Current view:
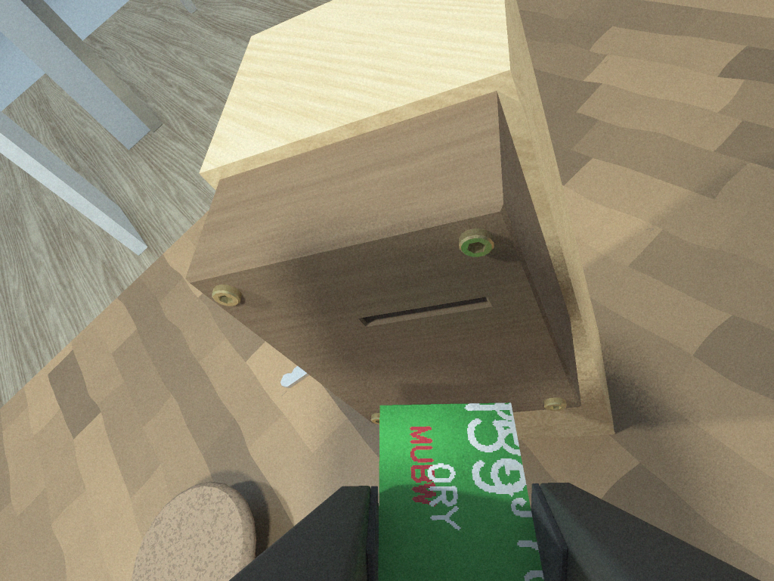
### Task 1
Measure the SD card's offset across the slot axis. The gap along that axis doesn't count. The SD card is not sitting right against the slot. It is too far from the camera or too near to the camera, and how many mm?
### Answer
Too far from the camera, by 10 mm.
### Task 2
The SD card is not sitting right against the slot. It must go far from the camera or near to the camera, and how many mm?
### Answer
Near to the camera, by 10 mm.
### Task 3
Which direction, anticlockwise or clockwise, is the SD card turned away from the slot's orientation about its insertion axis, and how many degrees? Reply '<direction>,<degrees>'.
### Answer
clockwise,22
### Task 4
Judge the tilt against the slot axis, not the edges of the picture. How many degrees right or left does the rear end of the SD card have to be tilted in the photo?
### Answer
5° left.
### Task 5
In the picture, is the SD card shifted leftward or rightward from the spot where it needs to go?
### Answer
It's shifted rightward.
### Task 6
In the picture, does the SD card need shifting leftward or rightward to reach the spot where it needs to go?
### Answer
It needs shifting leftward.
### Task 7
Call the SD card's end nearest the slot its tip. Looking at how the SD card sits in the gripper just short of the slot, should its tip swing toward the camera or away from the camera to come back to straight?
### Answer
Its tip should swing 10° toward the camera.
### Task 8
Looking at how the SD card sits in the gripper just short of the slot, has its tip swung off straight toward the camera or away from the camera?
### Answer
Its tip has swung 10° away from the camera.
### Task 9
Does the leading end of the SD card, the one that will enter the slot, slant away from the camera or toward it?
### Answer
away
